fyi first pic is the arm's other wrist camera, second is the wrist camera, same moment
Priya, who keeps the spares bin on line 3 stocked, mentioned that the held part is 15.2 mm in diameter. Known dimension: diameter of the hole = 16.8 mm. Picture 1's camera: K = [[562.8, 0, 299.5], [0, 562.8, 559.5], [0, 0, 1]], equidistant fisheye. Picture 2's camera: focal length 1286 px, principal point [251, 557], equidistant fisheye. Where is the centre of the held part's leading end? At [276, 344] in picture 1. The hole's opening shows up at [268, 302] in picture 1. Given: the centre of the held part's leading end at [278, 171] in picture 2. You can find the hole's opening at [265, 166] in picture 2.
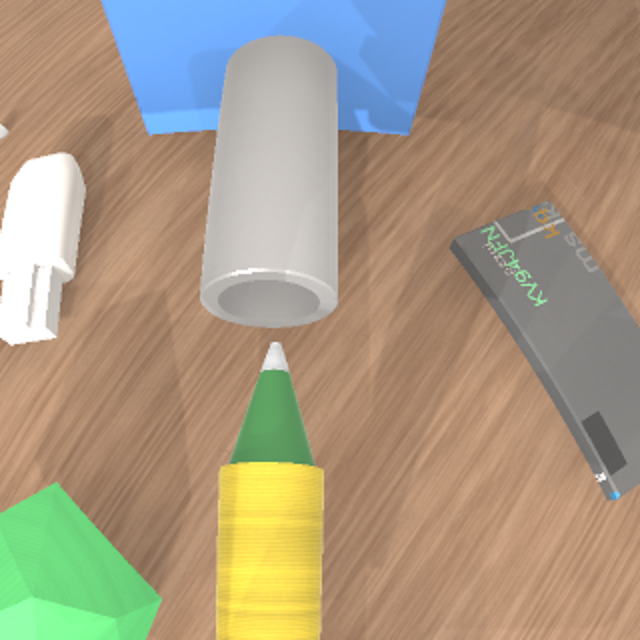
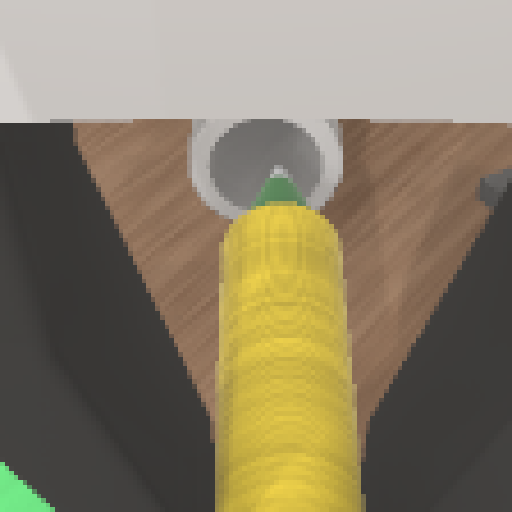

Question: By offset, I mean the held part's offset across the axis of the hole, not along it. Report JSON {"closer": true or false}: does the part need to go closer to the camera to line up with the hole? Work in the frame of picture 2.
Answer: {"closer": false}
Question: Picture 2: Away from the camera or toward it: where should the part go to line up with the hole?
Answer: Away from it
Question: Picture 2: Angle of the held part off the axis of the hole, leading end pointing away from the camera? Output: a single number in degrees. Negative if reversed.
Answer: 0
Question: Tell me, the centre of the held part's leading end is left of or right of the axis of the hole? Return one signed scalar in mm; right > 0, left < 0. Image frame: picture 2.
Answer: 2
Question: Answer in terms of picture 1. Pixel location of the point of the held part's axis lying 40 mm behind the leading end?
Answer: [268, 610]
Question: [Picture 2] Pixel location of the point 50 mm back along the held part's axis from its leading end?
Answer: [286, 414]
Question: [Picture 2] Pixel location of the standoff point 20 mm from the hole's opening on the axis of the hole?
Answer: [267, 244]
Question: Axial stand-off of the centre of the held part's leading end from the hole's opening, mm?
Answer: 9 mm
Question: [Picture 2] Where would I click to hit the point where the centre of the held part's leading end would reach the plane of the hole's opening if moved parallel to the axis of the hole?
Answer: [277, 136]
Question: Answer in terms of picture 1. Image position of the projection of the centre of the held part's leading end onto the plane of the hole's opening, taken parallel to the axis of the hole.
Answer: [278, 289]
